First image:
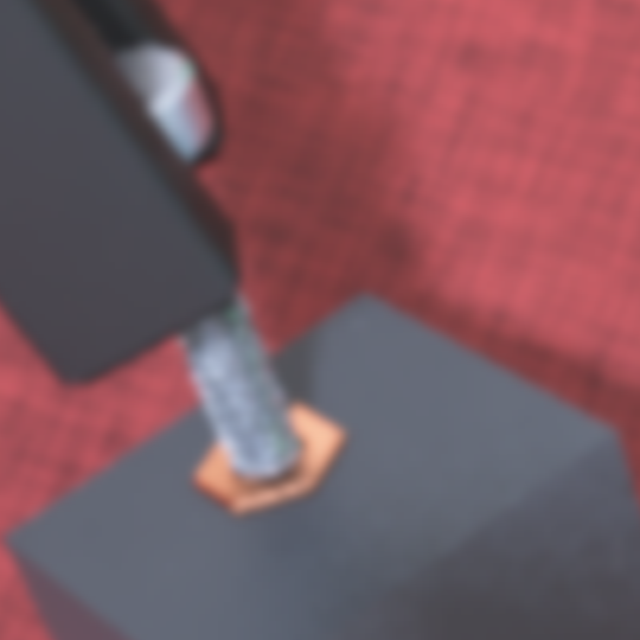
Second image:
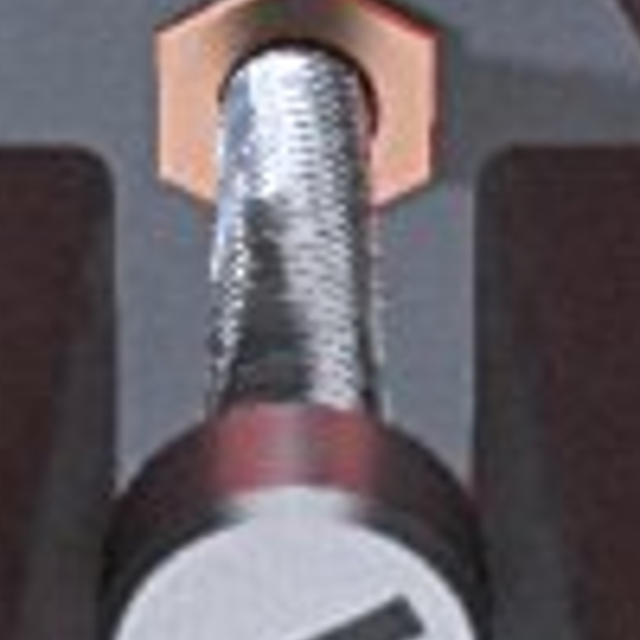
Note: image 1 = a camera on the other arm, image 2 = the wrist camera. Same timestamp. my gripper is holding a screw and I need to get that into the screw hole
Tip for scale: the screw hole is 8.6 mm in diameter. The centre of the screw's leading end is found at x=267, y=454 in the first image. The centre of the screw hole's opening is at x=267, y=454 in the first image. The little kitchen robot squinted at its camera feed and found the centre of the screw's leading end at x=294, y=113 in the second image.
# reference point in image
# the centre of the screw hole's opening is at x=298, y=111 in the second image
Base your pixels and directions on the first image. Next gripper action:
It's lined up and straight, so push it straight in.
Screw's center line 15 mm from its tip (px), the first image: x=220, y=341
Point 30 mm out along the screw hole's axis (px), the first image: x=171, y=222
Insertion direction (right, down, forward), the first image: [0.31, 0.76, 0.58]
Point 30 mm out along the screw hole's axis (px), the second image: x=299, y=434
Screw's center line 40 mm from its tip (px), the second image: x=294, y=576
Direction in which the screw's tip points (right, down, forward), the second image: [0.00, -0.37, 0.93]
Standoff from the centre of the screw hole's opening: 0.2 mm
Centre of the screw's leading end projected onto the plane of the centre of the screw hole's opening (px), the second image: x=294, y=111
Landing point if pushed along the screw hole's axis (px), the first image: x=267, y=455
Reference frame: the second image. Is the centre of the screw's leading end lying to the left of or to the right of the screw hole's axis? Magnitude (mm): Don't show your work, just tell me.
Left, 0.2 mm
